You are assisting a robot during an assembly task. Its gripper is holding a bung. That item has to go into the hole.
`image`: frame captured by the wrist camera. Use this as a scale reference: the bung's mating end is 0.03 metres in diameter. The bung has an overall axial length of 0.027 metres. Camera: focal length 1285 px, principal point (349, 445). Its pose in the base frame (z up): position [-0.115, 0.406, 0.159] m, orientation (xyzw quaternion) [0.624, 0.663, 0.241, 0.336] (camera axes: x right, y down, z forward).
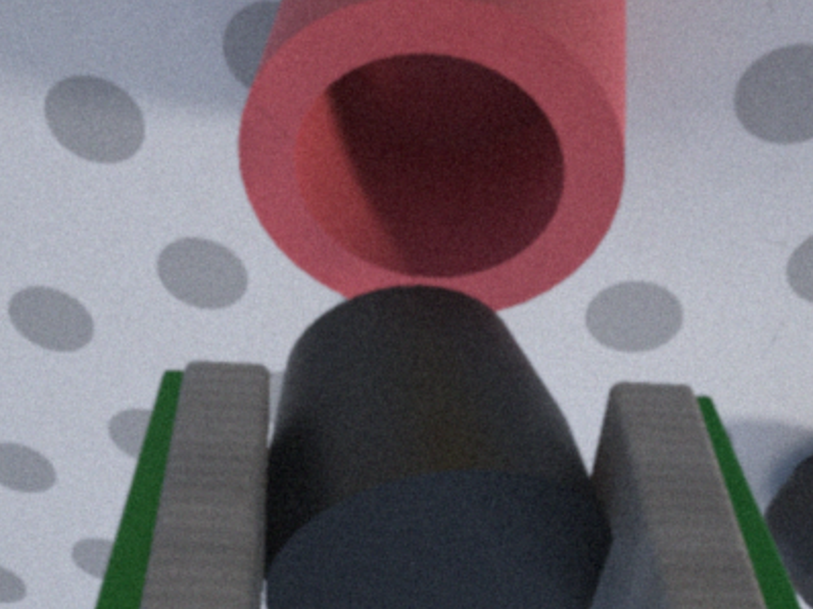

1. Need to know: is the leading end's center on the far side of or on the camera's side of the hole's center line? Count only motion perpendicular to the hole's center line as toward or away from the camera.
Far side
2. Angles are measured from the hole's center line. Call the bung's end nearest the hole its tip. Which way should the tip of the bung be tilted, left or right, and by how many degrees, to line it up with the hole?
Right, 15 degrees
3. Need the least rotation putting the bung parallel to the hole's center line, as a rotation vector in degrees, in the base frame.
[15, 0, 0]
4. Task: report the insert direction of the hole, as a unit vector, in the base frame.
[0.00, 0.00, -1.00]
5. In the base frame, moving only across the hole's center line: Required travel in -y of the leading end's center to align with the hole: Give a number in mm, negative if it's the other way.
0.1
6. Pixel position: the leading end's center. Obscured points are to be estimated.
(400, 372)
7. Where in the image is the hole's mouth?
(427, 174)
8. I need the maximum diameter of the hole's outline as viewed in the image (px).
271 px
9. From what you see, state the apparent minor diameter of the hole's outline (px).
222 px
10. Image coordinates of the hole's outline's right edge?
(561, 196)
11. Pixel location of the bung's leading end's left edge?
(284, 373)
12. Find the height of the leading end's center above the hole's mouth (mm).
26.2 mm
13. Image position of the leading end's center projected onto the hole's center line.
(400, 331)
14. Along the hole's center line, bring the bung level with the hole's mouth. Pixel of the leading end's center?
(426, 215)
